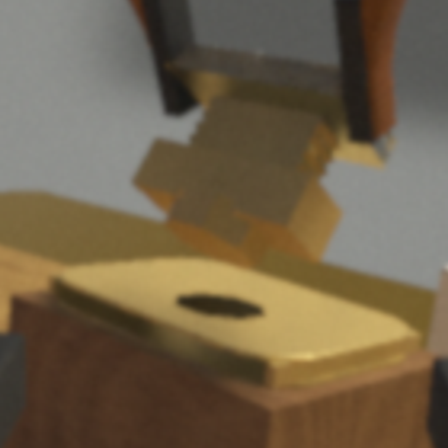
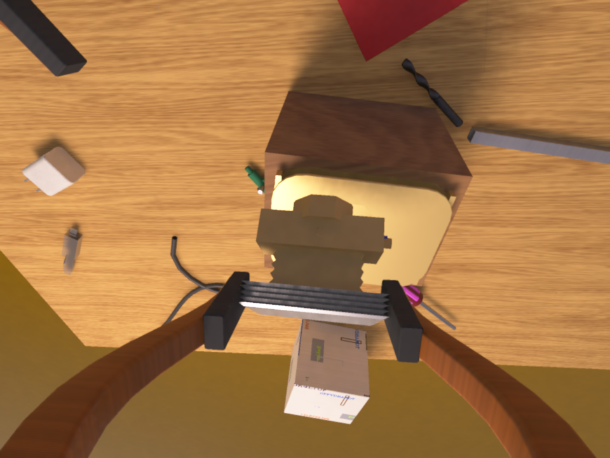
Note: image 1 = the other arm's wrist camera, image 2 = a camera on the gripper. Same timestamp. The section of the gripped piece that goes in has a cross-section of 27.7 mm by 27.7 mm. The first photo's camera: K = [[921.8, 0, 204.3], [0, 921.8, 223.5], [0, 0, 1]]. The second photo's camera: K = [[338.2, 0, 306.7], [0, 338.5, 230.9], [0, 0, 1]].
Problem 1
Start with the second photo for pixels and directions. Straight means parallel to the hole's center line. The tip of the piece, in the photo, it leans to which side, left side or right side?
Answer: right

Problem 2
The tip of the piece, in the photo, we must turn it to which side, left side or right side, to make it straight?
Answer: left

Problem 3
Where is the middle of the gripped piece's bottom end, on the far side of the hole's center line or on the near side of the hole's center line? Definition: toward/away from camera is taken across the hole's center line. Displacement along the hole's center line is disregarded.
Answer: Near side

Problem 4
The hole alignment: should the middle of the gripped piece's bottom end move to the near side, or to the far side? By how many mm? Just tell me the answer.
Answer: Far side, 29.8 mm

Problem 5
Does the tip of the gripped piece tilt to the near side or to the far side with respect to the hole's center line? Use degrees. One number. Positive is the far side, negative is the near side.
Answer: -30.4

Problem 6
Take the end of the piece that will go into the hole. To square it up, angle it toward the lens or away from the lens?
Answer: Away from the lens

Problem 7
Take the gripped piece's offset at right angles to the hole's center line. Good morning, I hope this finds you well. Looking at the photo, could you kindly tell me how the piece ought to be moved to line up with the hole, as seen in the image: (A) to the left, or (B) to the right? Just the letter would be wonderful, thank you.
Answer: B

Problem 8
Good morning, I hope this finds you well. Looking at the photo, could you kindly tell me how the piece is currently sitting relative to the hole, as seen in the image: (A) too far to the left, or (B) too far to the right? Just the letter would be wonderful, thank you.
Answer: A
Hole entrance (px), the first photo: (219, 305)
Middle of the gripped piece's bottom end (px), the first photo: (209, 245)
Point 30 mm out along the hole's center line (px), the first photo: (232, 211)
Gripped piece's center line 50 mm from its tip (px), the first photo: (287, 94)
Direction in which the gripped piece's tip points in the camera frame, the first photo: [-0.45, 0.86, -0.24]
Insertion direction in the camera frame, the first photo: [-0.13, 0.98, 0.16]
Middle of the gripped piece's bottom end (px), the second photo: (323, 206)
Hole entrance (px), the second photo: (349, 223)
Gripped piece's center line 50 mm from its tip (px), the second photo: (313, 312)
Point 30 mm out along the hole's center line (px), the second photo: (350, 259)
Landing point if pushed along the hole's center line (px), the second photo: (325, 179)
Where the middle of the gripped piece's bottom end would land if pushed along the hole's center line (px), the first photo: (197, 331)

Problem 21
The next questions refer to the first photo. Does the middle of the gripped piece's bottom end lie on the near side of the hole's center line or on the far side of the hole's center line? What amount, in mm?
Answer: Near side, 32.5 mm

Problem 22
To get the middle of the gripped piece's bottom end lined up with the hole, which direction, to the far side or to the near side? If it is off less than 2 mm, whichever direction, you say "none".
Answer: Far side
